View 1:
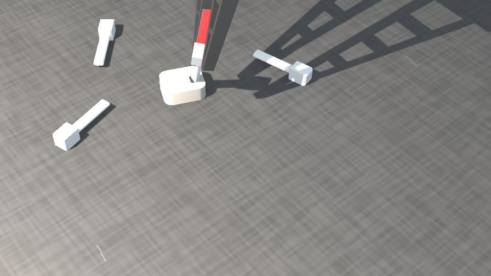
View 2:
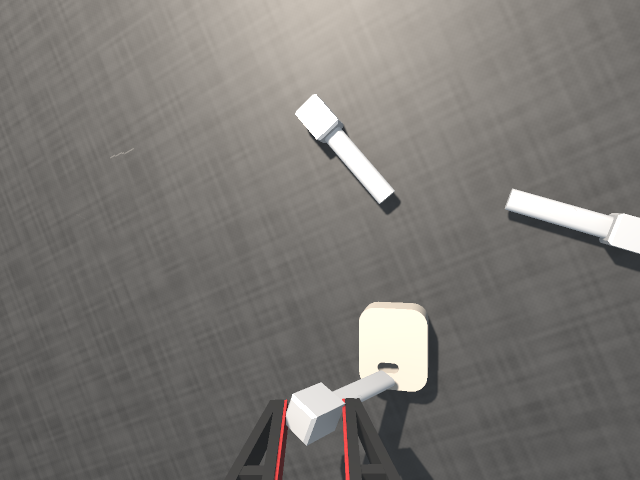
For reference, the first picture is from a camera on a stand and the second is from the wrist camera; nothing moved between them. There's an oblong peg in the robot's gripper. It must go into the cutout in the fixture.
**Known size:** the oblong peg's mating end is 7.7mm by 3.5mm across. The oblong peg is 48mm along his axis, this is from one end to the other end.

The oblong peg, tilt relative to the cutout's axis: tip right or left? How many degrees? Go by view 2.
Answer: 25° right
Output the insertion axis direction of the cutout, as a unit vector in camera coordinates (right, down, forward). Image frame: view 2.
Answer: [0.28, -0.08, 0.96]
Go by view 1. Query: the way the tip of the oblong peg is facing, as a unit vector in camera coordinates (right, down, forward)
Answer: [-0.13, 0.28, 0.95]
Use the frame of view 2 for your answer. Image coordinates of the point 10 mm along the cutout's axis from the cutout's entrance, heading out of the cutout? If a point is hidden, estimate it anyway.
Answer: (384, 377)
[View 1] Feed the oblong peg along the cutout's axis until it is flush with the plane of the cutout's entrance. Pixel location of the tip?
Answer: (197, 79)
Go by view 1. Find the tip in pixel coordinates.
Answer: (197, 77)
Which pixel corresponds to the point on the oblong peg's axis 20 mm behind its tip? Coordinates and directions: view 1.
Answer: (198, 66)
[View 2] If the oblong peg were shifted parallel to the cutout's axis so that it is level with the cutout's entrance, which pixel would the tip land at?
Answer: (386, 376)
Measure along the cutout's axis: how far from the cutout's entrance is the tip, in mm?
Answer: 2 mm
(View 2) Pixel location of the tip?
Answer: (386, 378)
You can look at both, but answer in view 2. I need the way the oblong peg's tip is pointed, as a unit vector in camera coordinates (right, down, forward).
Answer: [0.67, -0.04, 0.74]
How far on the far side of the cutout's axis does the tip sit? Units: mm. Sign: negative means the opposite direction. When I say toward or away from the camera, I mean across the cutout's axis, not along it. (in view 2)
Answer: +3
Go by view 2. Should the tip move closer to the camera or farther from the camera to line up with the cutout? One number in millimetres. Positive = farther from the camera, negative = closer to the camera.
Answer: -3
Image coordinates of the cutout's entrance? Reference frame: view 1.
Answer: (192, 79)
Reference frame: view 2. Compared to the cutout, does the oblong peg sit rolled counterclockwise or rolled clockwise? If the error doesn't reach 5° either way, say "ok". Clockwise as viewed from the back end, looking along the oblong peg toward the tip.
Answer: Clockwise
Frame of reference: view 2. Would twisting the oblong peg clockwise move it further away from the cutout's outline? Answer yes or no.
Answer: Yes
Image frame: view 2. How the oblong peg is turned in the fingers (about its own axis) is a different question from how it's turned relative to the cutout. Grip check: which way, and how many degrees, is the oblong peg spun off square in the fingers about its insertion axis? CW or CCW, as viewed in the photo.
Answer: CW 26°
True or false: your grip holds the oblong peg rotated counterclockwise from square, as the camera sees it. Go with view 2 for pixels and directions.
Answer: False
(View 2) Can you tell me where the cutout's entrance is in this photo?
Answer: (388, 367)
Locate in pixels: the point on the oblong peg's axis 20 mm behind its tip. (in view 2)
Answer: (354, 393)
